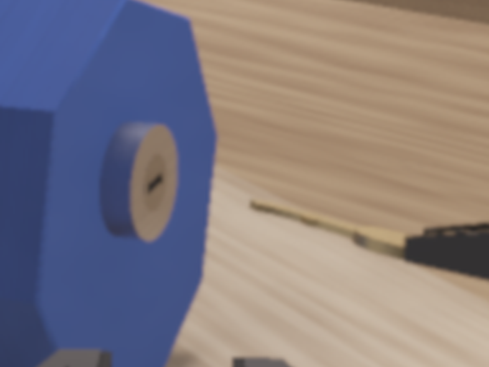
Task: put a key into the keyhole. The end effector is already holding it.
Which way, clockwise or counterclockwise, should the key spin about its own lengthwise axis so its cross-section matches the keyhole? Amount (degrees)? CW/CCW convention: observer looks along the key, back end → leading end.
Hard to tell from this view: somewhere between 0° and 35° counterclockwise. A closer look or another angle would help.
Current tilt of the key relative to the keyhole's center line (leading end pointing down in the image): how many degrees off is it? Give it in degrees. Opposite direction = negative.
-9
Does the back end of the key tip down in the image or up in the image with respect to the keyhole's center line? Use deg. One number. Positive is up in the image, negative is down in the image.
-9
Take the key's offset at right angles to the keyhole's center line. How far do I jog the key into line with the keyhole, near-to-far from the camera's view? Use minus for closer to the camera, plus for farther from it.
+5.4 mm
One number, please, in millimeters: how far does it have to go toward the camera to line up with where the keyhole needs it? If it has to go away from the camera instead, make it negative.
-5.4 mm
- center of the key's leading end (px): (251, 203)
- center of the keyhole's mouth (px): (155, 182)
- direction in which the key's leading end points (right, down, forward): [-0.86, -0.25, 0.45]
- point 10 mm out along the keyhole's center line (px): (194, 187)
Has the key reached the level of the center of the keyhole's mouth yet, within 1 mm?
no
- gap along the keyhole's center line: 25.9 mm
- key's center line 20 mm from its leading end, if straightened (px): (339, 213)
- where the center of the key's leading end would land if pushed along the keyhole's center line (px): (145, 191)
